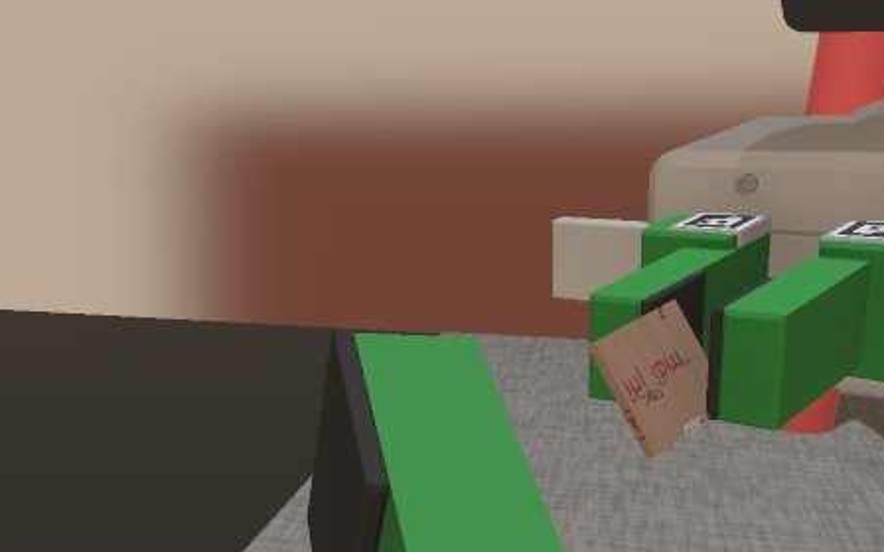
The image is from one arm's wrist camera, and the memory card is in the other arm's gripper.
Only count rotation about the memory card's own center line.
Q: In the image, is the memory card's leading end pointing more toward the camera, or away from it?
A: Toward

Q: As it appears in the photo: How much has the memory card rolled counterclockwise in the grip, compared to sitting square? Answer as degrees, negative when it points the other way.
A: 32
